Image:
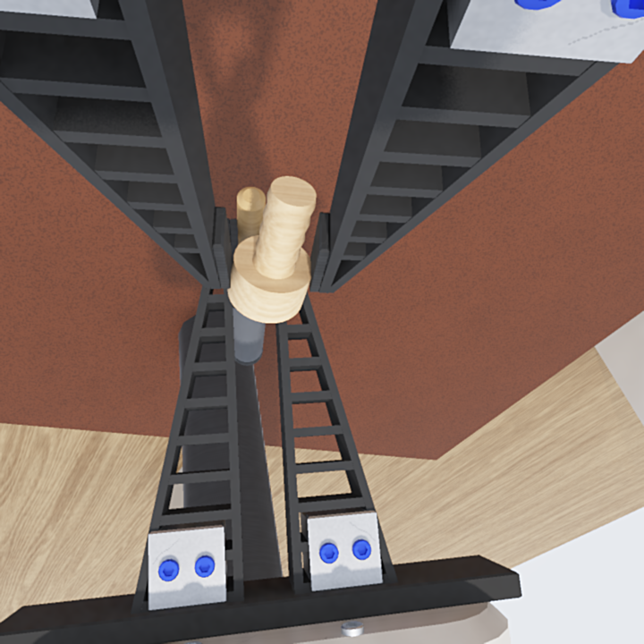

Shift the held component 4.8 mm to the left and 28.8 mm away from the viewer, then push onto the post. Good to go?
Not yet. Tilt the held component's rear end 7 deg to the left and 18 deg toward the viewer, pivoting on its leading end. Then make that move, and guide it straight on.
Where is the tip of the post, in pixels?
(251, 195)
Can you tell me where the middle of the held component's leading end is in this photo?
(265, 294)
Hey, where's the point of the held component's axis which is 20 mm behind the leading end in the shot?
(282, 231)
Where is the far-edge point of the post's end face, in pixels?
(251, 188)
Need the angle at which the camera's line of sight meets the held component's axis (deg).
42 deg
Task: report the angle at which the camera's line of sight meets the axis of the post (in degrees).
33 deg
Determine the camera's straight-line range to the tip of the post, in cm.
14.6 cm
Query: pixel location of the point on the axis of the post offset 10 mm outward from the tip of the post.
(252, 172)
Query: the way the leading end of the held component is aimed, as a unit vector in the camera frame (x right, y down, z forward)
[-0.26, 0.61, 0.75]
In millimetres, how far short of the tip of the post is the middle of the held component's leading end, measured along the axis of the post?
3.0 mm
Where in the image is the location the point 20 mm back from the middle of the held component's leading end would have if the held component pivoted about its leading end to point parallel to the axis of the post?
(269, 254)
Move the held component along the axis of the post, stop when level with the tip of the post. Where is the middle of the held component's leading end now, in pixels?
(265, 299)
